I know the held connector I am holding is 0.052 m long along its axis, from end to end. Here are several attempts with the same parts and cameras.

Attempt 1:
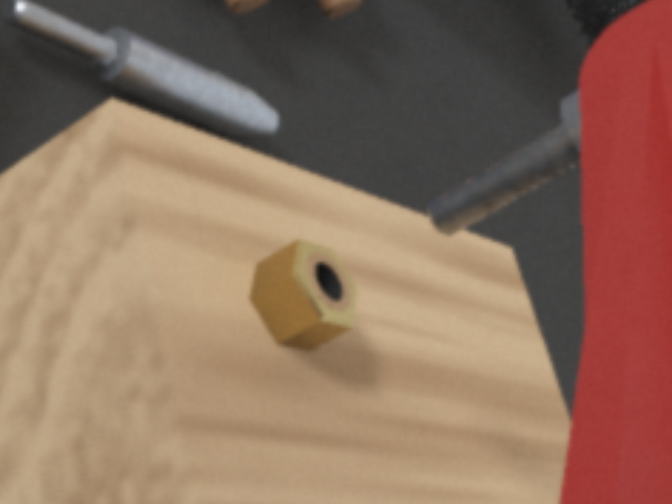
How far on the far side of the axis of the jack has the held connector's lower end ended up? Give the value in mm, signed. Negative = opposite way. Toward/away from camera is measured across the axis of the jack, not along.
0
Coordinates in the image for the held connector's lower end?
(436, 221)
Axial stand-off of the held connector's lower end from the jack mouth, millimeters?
14 mm

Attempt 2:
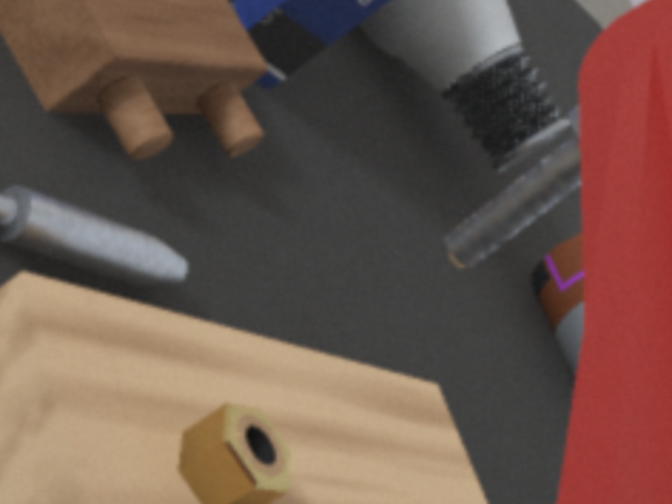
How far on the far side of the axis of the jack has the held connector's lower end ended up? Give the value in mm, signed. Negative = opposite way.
+5
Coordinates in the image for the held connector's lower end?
(453, 255)
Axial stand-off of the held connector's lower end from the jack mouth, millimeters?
26 mm

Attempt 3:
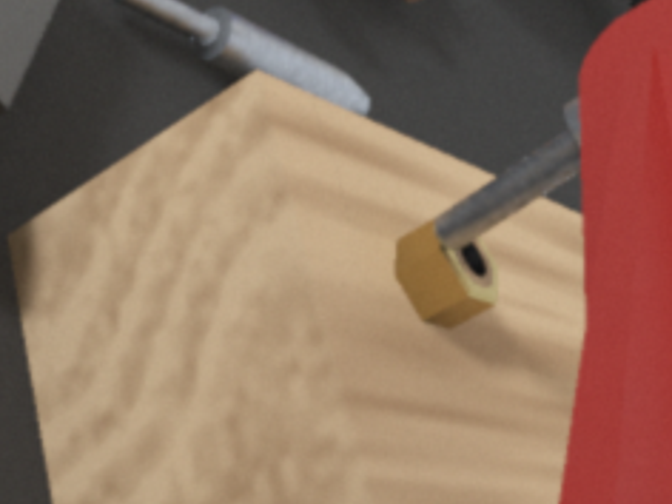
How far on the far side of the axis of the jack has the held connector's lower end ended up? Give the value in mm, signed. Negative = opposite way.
-4
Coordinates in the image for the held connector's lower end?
(442, 236)
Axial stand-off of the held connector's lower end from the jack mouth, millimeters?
0 mm

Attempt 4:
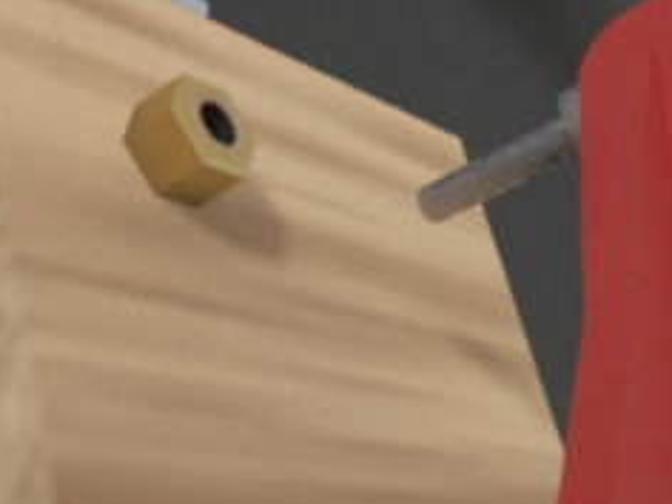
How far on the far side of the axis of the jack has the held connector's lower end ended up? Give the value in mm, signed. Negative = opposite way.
+17
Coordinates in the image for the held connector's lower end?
(424, 207)
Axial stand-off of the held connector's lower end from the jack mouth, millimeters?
5 mm

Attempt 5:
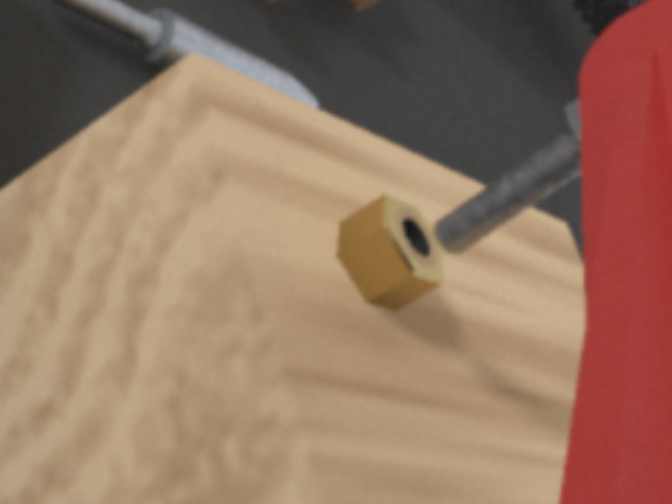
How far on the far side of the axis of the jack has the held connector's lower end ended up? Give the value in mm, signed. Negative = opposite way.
-3
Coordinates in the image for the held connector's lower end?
(442, 241)
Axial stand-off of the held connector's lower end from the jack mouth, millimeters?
4 mm

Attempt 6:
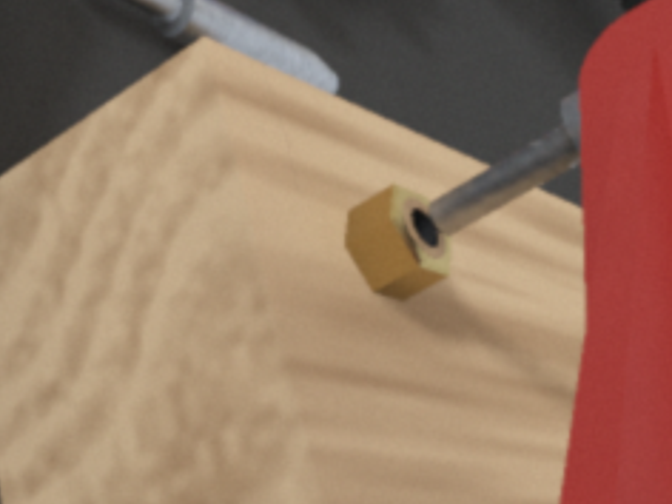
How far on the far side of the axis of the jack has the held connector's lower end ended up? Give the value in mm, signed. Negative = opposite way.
0
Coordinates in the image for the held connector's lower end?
(436, 221)
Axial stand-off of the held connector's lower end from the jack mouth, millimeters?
2 mm

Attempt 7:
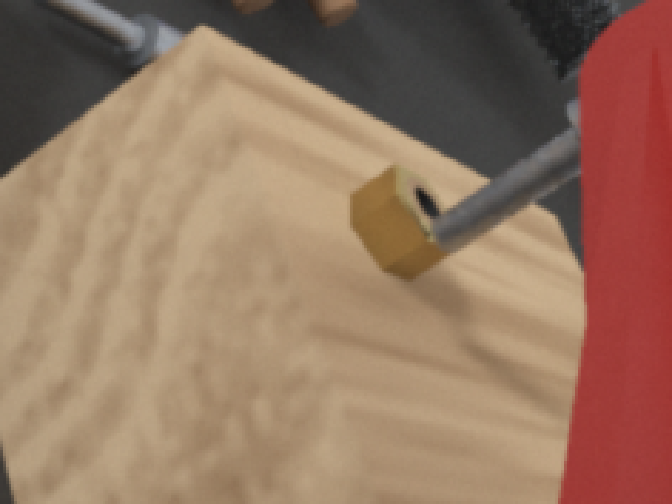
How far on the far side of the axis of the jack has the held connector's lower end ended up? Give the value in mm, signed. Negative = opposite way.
-6
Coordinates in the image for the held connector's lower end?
(438, 240)
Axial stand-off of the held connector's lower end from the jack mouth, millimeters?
1 mm

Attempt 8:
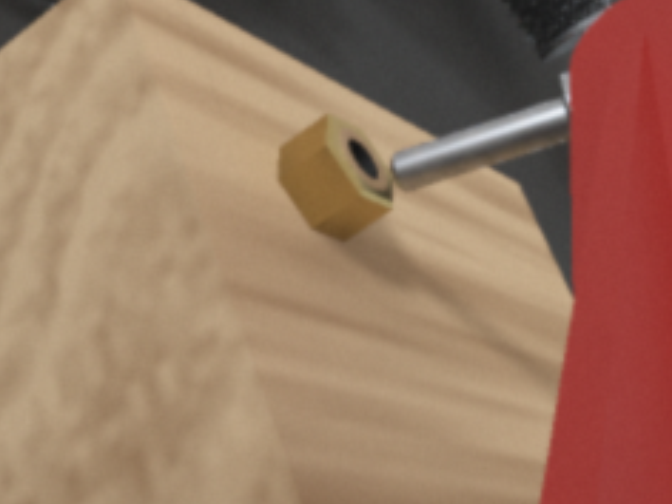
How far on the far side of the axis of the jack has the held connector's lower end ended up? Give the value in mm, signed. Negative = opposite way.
+2
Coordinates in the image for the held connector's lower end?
(395, 174)
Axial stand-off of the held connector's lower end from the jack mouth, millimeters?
1 mm
